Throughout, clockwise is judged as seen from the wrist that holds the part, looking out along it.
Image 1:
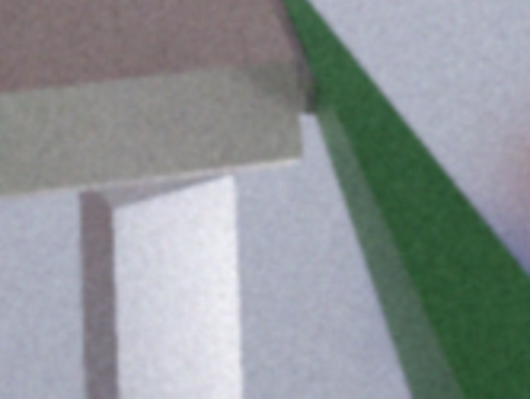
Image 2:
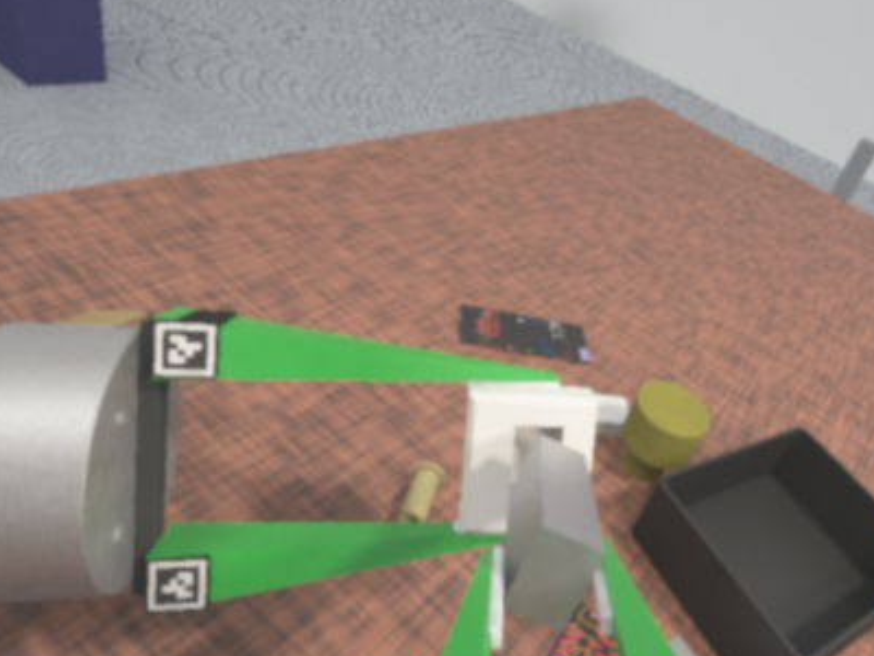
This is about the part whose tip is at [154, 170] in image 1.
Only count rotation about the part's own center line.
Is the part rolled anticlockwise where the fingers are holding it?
No

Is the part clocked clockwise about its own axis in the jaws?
Yes
